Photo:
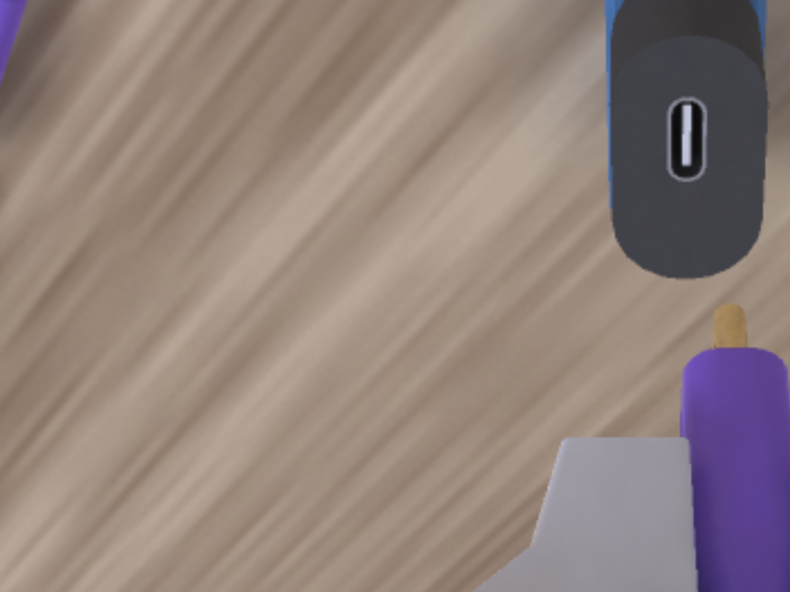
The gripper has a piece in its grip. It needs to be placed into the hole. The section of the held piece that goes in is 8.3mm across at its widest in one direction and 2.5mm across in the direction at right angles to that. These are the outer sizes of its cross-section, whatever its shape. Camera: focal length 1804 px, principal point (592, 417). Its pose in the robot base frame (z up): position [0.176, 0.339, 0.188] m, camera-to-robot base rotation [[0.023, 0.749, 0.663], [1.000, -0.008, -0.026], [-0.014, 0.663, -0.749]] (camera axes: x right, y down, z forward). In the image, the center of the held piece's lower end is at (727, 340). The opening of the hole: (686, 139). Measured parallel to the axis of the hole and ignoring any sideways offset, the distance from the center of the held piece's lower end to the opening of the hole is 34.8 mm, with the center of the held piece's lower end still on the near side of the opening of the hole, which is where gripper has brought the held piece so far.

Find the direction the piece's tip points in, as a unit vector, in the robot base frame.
[-0.04, -0.01, -1.00]
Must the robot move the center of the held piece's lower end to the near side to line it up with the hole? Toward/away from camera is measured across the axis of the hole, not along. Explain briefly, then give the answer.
Tip at (727, 340), hole at (686, 139)
Gap along the axis ≈ 34.8 mm
Pushed straight in, it lands at (712, 109)
Its miss has a component of 28.7 px to the near side
Scale that way ≈ 8.96 px/mm
Offset = 28.7 / 8.96 = 3.2 mm
Final answer: no
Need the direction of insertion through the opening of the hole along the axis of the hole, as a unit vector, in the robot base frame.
[0.00, 0.00, -1.00]
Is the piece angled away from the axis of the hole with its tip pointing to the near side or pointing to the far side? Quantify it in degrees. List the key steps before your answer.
Tip at (727, 340)
20 mm back along its center line: (742, 524)
If it were straight, that would be at (739, 516)
The difference has a component of 8.8 px to the far side
At about 9.83 px/mm, that's 8.8 / 9.83 = 0.9 mm
Its tail end leans asin(0.9 / 20) = 3° that way, so its tip points to the near side
Final answer: near side, 3°
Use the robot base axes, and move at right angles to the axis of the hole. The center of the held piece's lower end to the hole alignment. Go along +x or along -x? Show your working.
Move right ≈ -2.5 mm, along [-0.06, 1.00, 0.00]
Move to the far side ≈ 3.2 mm, along [1.00, 0.06, 0.00]
x: -2.5 × -0.06 + 3.2 × 1.0 = 3.4 mm
Final answer: +x
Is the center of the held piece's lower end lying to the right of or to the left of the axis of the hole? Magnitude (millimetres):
right, 2.5 mm
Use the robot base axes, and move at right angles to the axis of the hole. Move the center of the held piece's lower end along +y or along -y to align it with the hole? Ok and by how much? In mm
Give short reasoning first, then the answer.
Move right ≈ -2.5 mm, along [-0.06, 1.00, 0.00]
Move to the far side ≈ 3.2 mm, along [1.00, 0.06, 0.00]
y: -2.5 × 1.0 + 3.2 × 0.06 = -2.3 mm
Final answer: -y, 2.3 mm
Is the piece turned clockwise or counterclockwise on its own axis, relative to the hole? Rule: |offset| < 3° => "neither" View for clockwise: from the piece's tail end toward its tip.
neither
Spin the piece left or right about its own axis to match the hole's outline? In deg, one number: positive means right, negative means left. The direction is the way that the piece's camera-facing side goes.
-1
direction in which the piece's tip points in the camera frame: [0.00, -0.70, 0.72]
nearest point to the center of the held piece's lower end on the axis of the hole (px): (697, 373)
